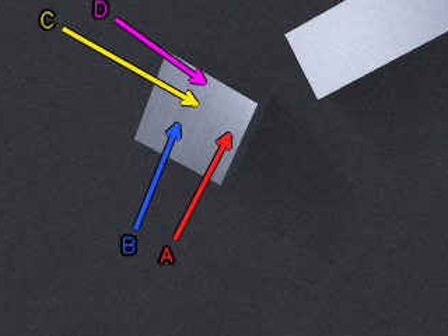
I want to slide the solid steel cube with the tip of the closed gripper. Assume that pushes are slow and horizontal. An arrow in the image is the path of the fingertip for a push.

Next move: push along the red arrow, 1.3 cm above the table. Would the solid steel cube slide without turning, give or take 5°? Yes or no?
No
